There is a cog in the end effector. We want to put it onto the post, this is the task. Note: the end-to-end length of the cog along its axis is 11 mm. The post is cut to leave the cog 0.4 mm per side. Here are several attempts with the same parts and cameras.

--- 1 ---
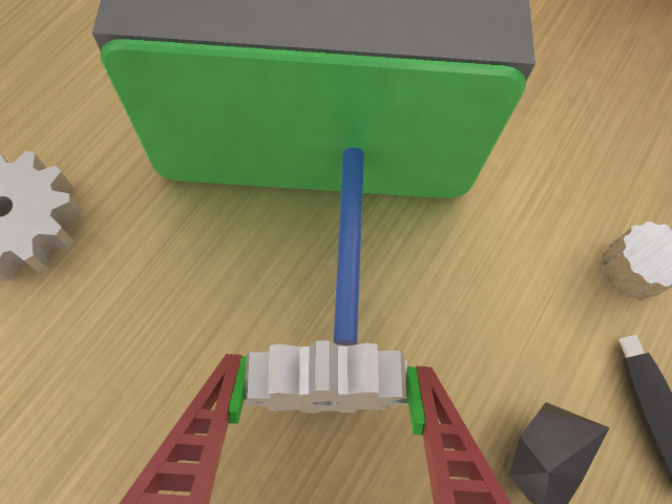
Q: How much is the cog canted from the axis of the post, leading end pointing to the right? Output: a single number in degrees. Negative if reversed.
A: -3.1

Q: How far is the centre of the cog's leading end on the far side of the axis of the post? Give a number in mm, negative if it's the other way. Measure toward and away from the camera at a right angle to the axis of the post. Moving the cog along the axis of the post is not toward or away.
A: -3.2

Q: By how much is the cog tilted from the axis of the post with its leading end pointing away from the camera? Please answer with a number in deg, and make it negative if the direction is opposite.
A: -0.1
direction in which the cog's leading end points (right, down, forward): [0.00, -0.93, 0.38]

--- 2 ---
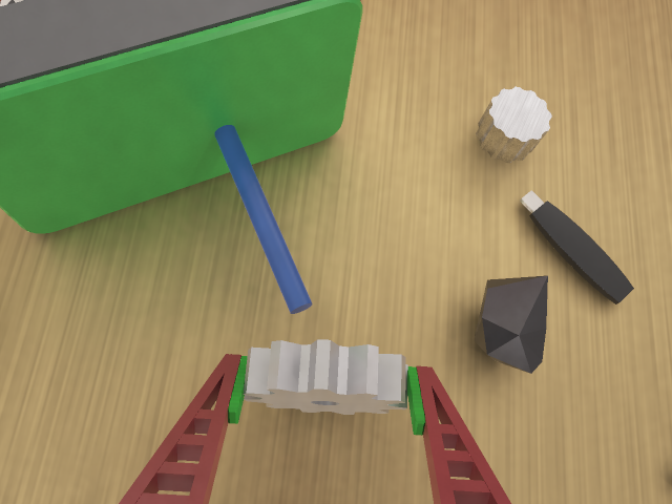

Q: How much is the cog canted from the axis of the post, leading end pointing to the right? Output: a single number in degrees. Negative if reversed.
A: 26.7

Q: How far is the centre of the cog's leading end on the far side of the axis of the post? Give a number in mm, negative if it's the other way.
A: -1.9

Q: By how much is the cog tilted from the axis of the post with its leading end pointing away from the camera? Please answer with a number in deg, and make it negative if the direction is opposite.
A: 6.3
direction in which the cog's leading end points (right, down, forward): [0.05, -0.92, 0.39]

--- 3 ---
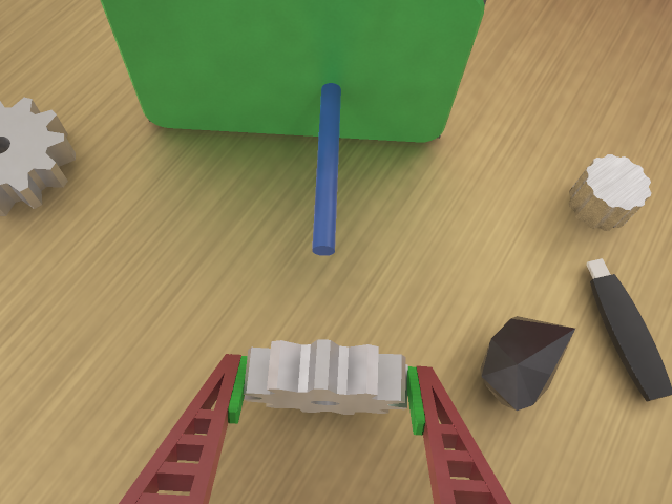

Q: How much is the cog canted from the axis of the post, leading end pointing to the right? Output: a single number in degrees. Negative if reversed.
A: 1.1

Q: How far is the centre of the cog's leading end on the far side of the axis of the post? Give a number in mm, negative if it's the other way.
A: -0.2

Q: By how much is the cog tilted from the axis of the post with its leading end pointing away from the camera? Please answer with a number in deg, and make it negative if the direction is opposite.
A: -3.5
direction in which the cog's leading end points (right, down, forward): [0.05, -0.92, 0.39]

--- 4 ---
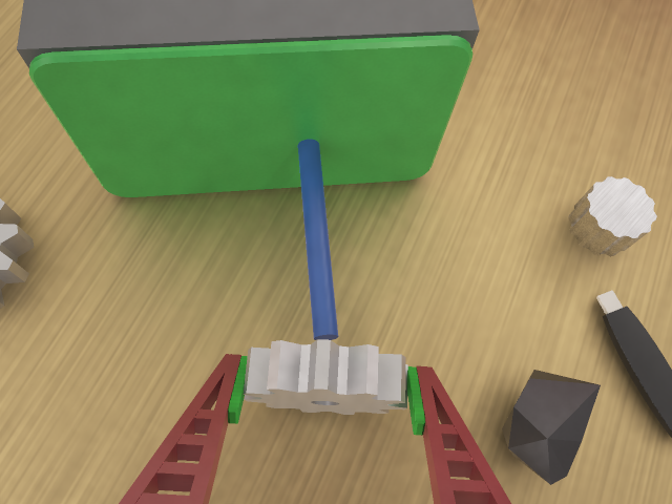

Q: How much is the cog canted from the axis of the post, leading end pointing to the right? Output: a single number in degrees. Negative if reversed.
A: 8.6

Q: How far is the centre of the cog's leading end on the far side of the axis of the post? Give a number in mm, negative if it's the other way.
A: 1.7

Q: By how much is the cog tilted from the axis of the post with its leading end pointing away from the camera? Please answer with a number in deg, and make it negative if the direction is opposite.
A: 0.3
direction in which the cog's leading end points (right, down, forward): [0.05, -0.92, 0.39]

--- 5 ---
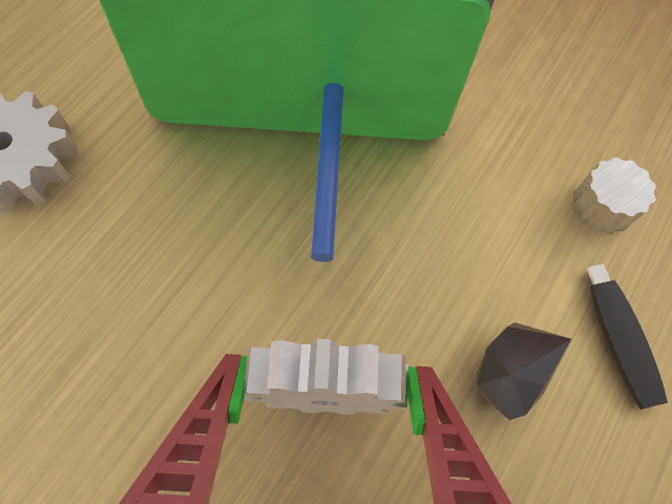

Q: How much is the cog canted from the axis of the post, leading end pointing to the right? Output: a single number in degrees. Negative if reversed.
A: -0.1

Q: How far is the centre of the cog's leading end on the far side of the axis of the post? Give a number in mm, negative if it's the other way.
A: -3.5

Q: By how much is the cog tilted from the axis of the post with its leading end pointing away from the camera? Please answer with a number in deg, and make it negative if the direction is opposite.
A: 0.3
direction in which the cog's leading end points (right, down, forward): [0.05, -0.92, 0.39]

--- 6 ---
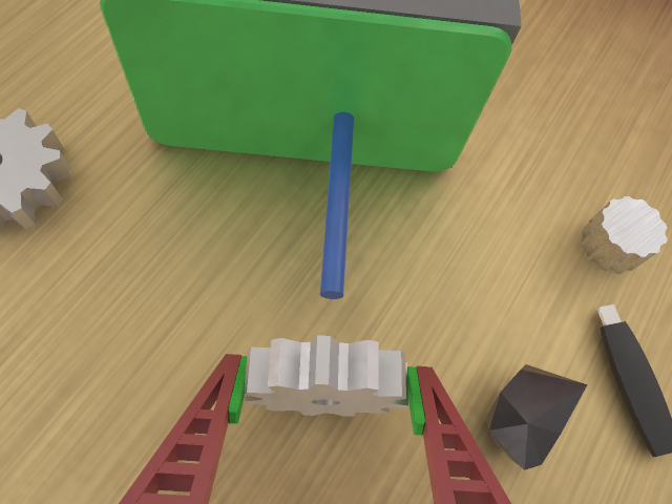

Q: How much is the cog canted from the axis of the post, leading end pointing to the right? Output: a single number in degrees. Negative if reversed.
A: -1.8

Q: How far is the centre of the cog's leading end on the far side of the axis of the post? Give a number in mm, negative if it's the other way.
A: 0.0

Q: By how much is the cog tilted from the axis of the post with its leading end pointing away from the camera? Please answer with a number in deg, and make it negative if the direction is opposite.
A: 0.8
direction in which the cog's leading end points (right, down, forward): [0.03, -0.91, 0.42]

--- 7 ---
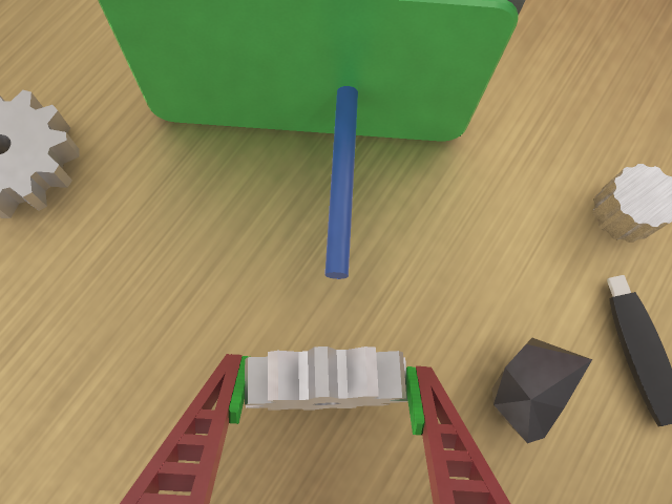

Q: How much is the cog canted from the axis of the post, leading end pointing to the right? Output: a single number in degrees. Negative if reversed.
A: -5.4

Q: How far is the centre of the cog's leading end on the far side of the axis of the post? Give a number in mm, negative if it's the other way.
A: -1.6

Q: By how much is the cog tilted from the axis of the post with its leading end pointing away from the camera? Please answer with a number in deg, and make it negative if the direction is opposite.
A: 0.0
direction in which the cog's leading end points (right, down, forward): [-0.04, -0.95, 0.32]

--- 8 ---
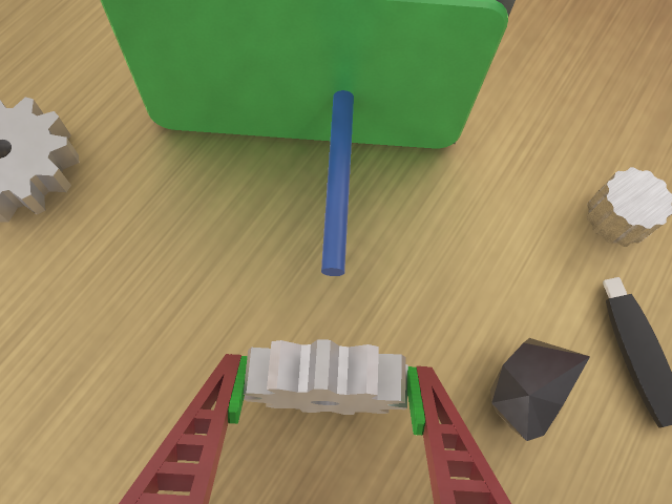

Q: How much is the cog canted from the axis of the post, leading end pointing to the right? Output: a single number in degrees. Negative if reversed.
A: 0.0

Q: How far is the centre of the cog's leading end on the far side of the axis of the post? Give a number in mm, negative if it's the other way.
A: 0.0

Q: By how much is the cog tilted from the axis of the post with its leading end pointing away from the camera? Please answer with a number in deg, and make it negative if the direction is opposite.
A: 0.0
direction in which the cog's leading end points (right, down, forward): [0.05, -0.92, 0.39]
